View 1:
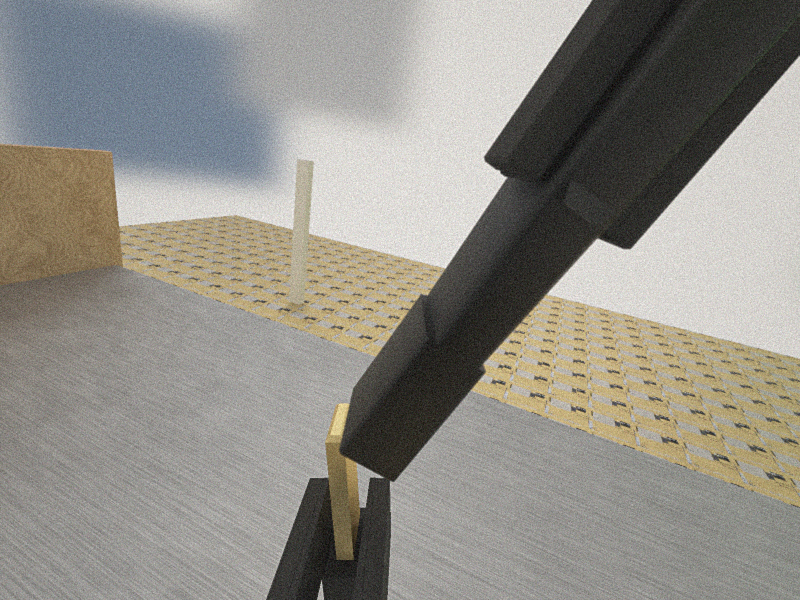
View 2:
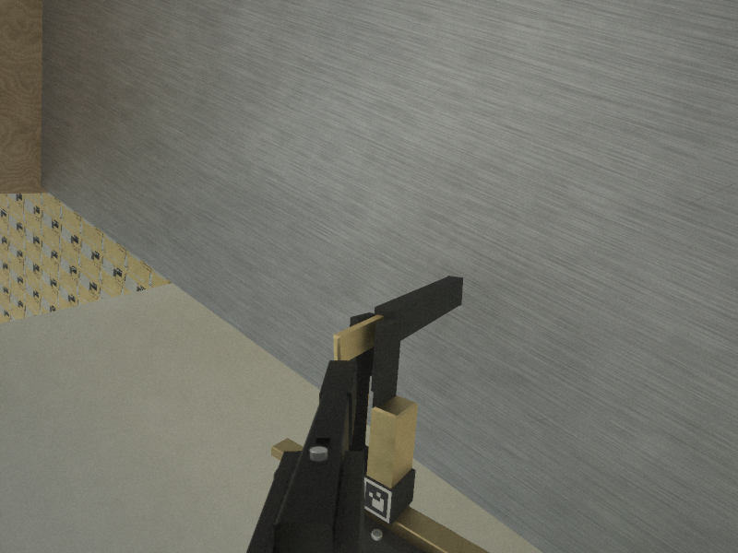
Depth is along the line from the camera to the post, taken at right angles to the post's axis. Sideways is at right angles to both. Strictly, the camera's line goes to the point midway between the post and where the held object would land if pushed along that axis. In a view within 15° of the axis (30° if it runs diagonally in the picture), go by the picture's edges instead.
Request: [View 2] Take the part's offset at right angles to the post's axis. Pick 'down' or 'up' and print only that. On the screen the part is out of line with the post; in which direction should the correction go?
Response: up
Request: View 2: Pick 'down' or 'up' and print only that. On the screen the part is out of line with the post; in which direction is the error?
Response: down
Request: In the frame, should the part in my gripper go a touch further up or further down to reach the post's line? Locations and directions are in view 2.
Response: up
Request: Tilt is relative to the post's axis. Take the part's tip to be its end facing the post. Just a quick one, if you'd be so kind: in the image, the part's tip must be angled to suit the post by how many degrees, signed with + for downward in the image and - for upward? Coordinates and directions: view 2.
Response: +19°
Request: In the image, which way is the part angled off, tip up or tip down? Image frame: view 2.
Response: Tip up
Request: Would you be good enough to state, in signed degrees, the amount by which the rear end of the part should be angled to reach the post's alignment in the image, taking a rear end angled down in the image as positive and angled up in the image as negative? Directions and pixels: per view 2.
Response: -19°
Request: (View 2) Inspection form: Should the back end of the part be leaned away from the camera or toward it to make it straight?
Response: The back end should be leaned 29° away from the camera.
